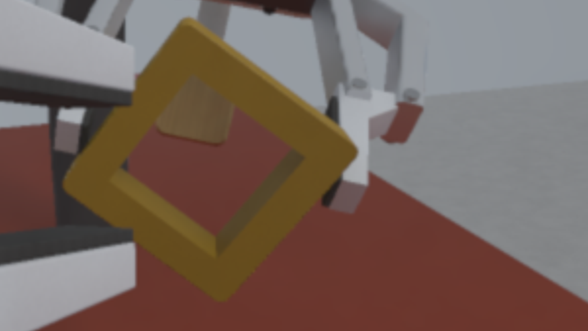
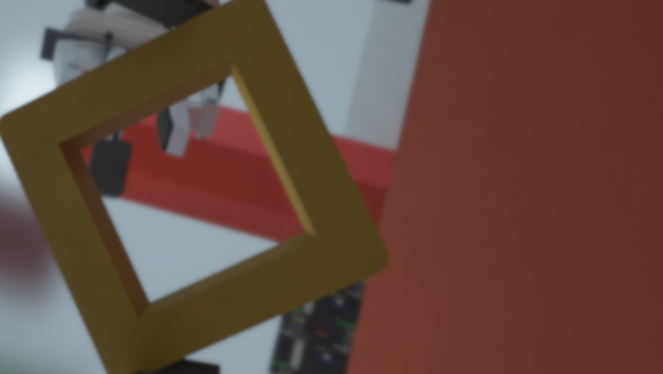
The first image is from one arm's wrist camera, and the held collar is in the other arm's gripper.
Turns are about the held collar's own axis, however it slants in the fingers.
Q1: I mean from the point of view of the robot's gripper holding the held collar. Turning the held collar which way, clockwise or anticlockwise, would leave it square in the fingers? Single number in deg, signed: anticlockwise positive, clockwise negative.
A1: -25
